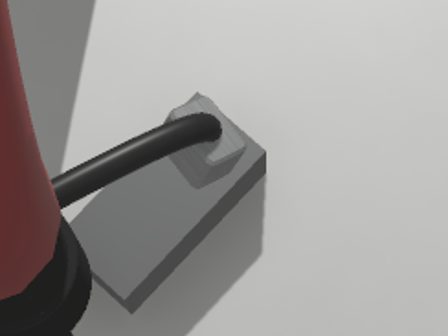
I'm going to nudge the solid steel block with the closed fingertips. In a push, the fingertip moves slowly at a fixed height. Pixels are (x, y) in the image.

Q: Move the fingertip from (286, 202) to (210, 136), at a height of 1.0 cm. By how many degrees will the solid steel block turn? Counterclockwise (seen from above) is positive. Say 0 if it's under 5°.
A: 39
